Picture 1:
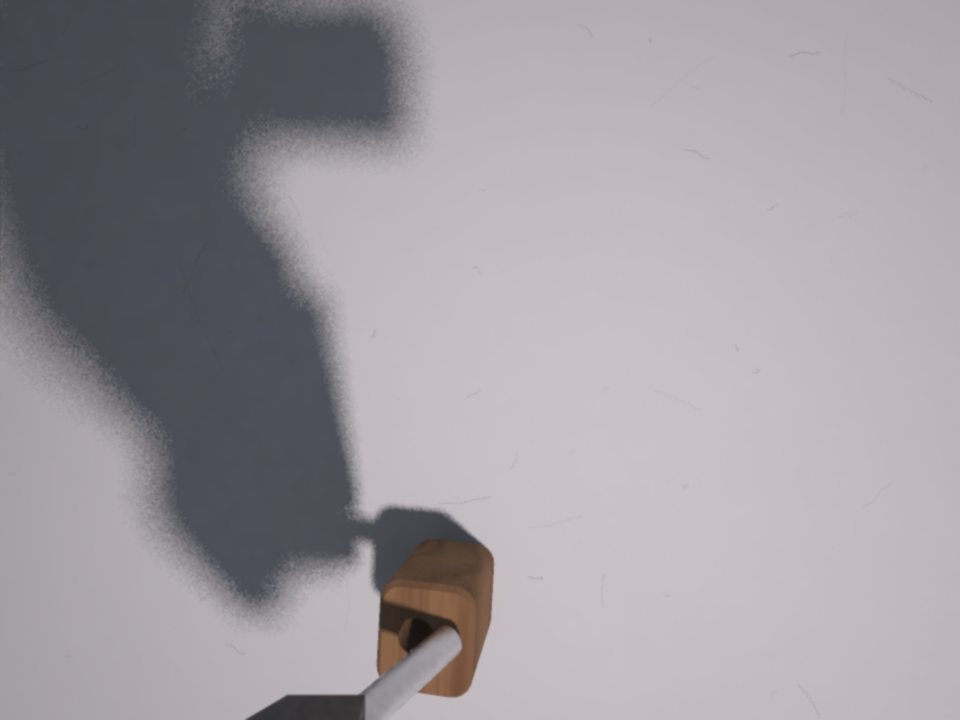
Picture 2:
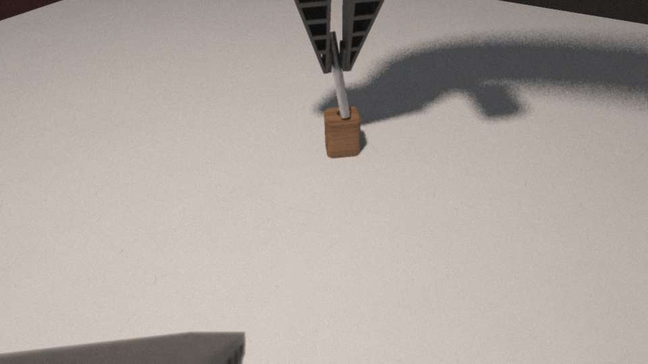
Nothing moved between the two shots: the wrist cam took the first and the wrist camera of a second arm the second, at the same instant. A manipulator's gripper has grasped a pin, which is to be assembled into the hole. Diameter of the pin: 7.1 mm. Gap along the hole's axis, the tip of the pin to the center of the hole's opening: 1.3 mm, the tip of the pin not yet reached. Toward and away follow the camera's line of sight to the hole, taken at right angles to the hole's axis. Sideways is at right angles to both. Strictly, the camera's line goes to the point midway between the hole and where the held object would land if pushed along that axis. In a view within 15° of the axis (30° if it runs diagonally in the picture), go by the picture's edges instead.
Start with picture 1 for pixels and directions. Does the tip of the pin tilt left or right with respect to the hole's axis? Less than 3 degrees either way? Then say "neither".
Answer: Right

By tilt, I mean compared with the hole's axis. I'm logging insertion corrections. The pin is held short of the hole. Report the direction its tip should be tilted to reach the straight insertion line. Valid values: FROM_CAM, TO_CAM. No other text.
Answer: FROM_CAM

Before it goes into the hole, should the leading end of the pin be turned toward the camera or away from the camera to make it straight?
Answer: away

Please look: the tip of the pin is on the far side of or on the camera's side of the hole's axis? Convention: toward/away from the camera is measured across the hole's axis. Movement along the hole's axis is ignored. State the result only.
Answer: Camera's side

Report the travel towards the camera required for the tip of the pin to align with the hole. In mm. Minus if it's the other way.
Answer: -4.3

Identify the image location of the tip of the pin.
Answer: x=450, y=639

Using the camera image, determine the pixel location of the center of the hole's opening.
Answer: x=416, y=636

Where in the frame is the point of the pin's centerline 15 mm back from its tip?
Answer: x=408, y=675

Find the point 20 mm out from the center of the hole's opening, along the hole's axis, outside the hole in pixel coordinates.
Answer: x=389, y=684

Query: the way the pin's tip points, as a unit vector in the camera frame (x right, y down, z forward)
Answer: [0.54, -0.10, 0.84]

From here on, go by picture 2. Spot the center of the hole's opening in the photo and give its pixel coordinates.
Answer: x=342, y=113

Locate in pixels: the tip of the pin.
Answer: x=345, y=117

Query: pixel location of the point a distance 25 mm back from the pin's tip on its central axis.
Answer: x=339, y=83

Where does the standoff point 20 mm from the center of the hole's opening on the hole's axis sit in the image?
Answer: x=342, y=89

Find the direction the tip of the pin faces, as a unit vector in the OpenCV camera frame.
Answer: [0.19, 0.92, 0.34]

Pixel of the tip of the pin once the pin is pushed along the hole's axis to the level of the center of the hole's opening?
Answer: x=345, y=119

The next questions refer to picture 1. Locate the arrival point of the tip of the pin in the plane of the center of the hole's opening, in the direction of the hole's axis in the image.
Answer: x=451, y=636
